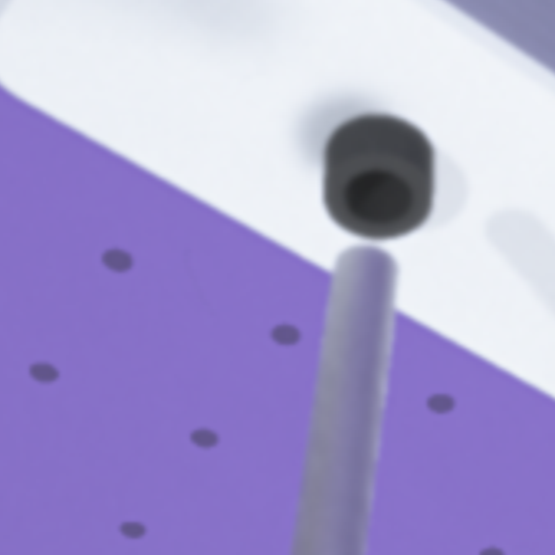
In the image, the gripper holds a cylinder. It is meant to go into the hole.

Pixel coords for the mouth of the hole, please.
[377, 198]

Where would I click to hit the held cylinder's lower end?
[367, 265]

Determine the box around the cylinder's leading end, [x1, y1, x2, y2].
[334, 241, 400, 289]

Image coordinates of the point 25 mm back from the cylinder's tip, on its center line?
[330, 535]

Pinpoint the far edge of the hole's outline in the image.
[376, 224]

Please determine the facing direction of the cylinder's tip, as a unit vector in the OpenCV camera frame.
[0.07, -0.84, 0.54]

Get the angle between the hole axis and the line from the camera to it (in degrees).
41.0 degrees

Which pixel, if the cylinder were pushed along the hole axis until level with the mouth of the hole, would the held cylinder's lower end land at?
[374, 140]

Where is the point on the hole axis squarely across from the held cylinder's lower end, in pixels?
[371, 323]

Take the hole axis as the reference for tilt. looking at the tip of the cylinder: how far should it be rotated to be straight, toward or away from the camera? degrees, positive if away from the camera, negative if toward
+3.2°

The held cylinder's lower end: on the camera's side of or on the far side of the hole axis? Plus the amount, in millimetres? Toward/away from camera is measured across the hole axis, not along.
Camera's side, 6 mm

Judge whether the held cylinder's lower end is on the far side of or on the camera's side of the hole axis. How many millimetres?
Camera's side, 6 mm

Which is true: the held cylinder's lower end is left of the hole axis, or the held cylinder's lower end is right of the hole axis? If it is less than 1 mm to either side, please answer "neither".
neither
